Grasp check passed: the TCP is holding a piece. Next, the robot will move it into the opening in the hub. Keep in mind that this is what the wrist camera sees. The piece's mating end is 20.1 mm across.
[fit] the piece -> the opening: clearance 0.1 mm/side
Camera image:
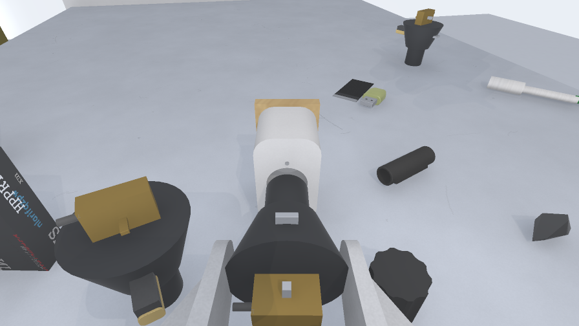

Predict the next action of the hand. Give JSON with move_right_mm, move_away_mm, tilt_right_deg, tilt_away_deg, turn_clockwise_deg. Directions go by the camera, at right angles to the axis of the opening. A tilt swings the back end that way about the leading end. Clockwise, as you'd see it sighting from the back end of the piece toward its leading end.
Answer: {"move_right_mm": 0.0, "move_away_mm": 0.1, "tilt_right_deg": 0, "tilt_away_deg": 0, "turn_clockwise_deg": 0}
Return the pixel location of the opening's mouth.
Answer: (287, 183)
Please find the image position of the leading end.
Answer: (286, 189)
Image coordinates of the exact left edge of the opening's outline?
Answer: (266, 183)
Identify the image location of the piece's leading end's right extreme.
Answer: (306, 189)
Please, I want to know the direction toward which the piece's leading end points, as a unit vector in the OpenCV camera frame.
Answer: [0.00, -0.61, 0.79]
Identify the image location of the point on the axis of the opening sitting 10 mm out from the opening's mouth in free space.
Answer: (287, 198)
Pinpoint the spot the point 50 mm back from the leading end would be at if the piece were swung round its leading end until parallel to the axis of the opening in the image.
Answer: (286, 288)
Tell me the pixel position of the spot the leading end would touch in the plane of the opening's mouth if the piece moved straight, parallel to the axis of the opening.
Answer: (286, 183)
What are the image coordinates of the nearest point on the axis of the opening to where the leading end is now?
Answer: (287, 189)
